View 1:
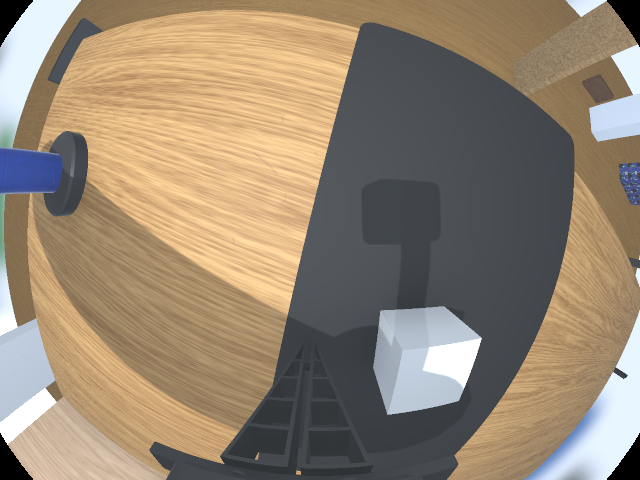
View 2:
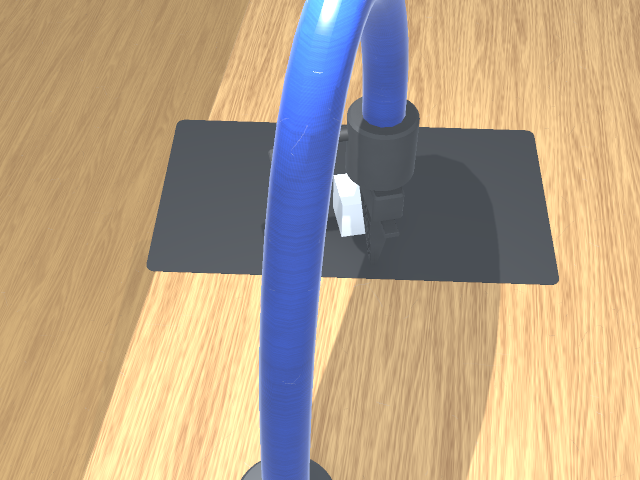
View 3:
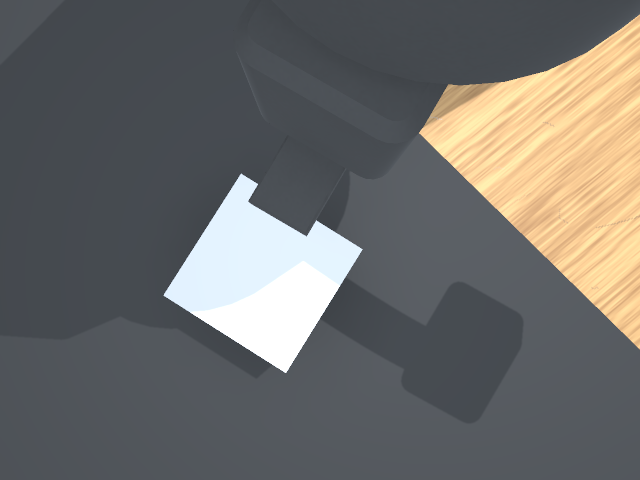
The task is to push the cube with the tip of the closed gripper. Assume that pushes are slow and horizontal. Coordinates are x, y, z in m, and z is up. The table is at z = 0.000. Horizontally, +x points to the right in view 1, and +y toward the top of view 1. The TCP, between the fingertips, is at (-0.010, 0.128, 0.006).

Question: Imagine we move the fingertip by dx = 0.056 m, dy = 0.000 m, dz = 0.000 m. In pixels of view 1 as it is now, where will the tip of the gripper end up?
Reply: (390, 344)

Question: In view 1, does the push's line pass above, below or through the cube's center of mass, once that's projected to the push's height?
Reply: Through it

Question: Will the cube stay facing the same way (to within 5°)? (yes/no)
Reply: yes

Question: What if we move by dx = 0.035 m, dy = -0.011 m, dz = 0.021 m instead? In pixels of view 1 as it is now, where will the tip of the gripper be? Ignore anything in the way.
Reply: (365, 376)

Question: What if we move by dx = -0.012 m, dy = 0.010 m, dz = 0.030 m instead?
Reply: (284, 360)
